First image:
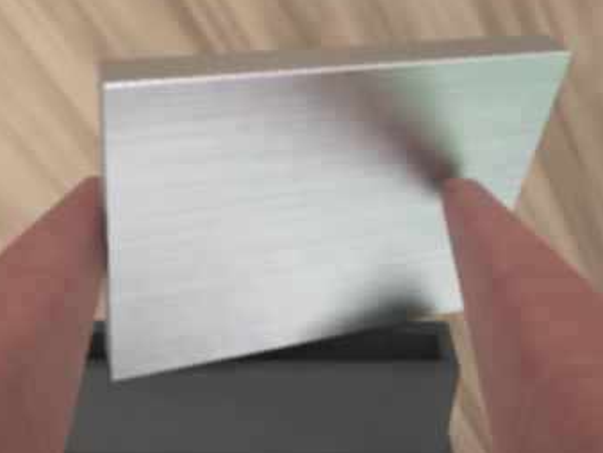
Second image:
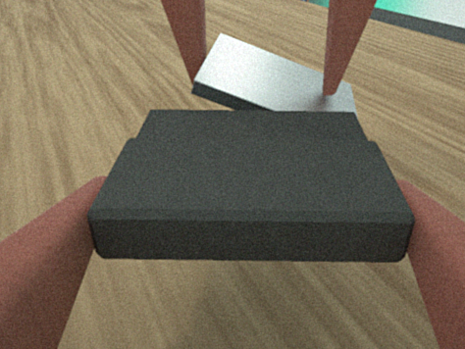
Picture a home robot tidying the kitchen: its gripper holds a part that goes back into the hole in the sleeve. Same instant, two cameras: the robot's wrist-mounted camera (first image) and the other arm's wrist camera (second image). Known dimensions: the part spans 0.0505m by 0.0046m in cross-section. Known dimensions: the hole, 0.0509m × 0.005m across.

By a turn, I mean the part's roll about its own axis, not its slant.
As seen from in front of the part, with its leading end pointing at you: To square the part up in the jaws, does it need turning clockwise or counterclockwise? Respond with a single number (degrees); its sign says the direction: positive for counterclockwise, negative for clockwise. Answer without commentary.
19
